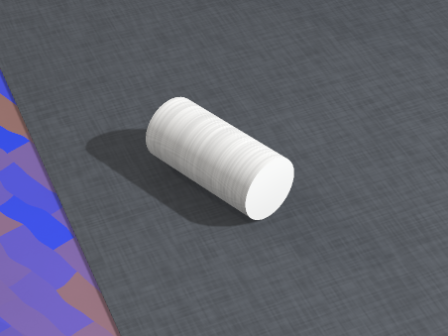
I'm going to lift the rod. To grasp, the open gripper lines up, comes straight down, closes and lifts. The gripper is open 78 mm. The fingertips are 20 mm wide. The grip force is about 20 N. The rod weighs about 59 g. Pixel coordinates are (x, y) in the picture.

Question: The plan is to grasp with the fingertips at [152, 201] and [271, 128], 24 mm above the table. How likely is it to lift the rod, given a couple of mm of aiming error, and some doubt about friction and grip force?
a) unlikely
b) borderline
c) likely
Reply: b
